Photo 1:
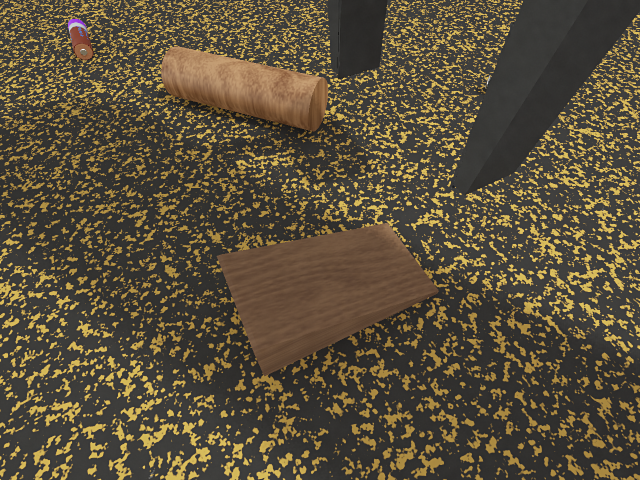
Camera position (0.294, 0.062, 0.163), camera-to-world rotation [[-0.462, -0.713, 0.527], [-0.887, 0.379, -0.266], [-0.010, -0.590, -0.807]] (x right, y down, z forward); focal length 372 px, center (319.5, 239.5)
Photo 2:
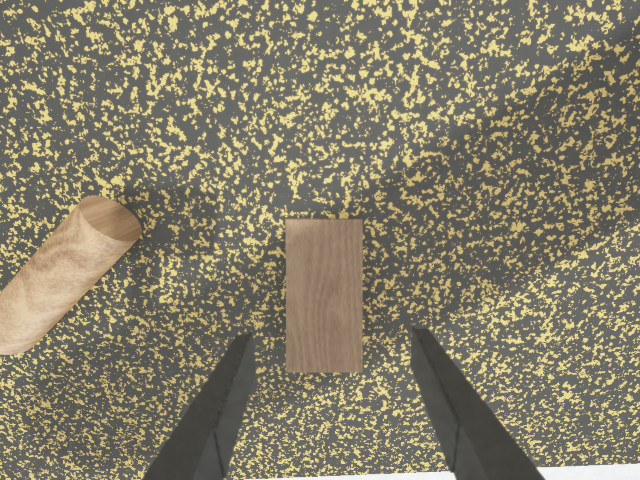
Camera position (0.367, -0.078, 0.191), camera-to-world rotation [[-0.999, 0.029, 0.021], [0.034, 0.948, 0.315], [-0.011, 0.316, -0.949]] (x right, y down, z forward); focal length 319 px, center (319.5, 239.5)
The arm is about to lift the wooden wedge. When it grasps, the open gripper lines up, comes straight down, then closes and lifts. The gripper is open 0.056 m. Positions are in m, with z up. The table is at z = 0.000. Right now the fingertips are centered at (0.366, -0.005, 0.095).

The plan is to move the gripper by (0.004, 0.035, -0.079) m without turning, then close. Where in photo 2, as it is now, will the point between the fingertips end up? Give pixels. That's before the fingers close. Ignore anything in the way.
(323, 314)

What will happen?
It's held firmly, and lifts cleanly.

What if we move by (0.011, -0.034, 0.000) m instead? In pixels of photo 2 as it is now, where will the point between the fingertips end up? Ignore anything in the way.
(295, 262)

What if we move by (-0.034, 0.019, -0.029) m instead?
(405, 341)

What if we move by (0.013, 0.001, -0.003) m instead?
(296, 346)

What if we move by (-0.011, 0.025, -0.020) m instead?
(356, 366)
